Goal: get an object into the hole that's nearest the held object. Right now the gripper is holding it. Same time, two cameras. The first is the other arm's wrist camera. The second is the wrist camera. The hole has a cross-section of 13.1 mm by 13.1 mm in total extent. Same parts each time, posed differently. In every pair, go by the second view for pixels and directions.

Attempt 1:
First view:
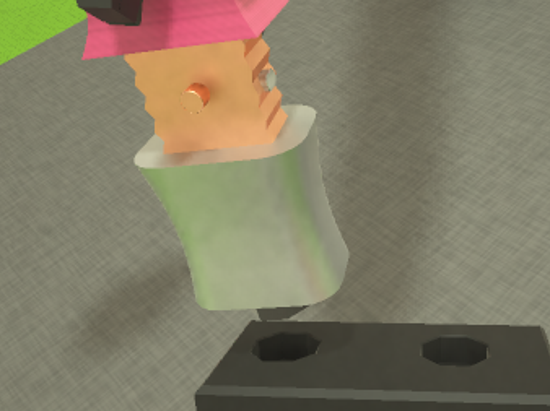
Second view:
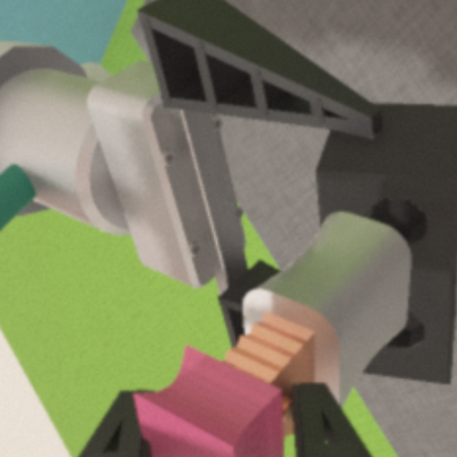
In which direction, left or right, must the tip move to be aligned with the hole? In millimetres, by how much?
Right, 2 mm
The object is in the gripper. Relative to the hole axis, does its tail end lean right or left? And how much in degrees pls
Left, 19°
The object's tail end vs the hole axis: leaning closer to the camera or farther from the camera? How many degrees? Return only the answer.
Closer, 3°
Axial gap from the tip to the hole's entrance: 11 mm

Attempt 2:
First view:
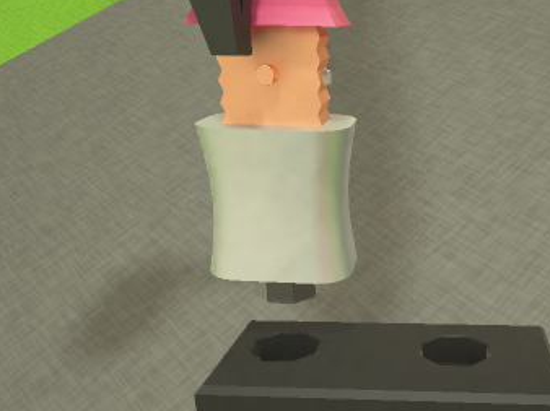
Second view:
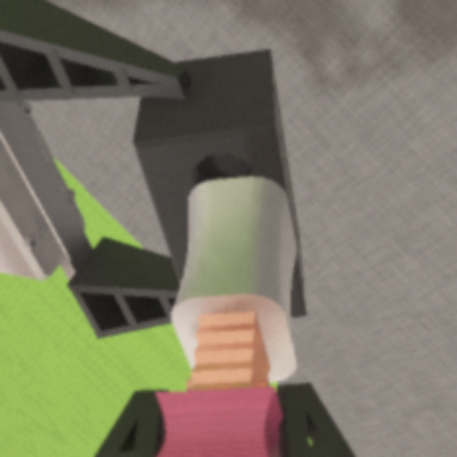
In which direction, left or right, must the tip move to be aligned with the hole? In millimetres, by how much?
Left, 5 mm
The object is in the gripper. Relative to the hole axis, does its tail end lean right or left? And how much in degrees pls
Left, 3°
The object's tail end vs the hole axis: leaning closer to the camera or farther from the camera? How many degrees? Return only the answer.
Farther, 3°
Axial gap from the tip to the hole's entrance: 10 mm
